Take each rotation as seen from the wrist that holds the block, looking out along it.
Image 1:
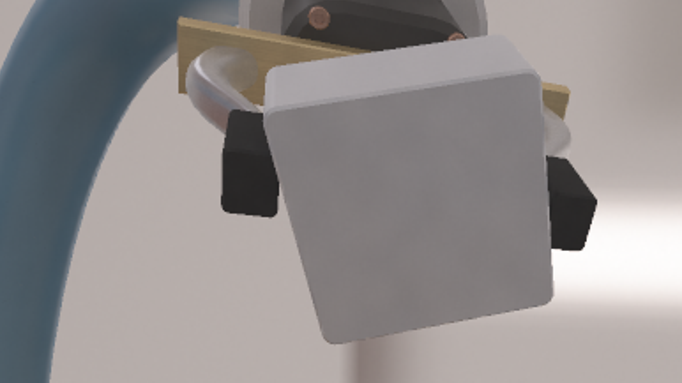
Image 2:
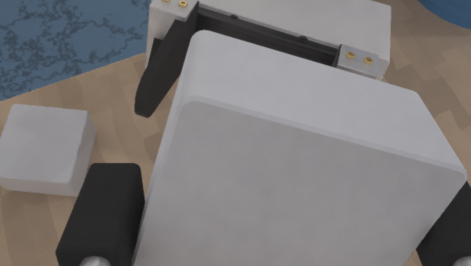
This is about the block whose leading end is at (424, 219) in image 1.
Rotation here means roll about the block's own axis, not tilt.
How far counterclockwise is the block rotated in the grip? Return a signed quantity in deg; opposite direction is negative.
-18
